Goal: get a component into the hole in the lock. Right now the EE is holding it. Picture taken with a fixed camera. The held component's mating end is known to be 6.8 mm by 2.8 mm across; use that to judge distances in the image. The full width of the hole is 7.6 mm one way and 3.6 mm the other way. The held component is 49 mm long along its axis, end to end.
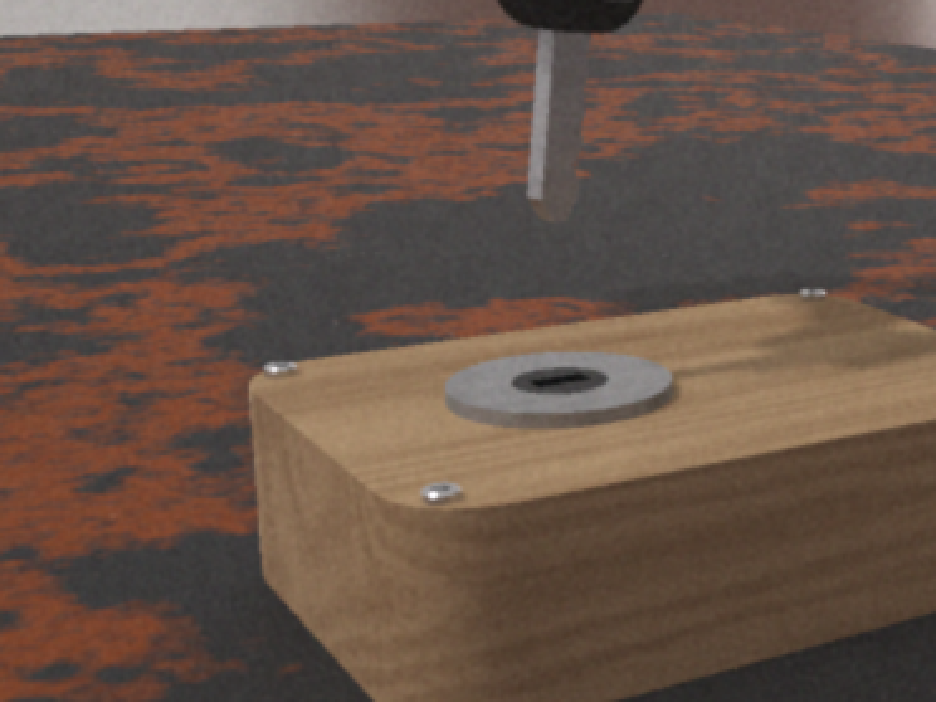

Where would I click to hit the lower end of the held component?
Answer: (552, 220)
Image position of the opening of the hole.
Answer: (560, 380)
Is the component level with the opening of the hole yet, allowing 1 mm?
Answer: no
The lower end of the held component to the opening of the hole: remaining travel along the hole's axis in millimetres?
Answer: 22 mm
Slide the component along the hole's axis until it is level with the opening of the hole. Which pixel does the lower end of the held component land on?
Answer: (557, 380)
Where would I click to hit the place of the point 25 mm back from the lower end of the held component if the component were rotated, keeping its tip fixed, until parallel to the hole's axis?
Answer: (546, 29)
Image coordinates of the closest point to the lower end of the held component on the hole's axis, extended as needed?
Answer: (555, 220)
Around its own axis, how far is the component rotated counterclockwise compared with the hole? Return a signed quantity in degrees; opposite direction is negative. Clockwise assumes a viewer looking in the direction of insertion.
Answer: 17.3
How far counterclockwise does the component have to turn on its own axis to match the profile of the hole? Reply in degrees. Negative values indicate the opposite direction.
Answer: -17.3
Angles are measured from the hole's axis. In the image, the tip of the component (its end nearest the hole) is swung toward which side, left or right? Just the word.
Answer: left
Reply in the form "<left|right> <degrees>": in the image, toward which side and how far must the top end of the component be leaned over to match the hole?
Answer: left 5.9
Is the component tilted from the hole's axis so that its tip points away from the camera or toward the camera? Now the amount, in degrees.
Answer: toward, 2.2°
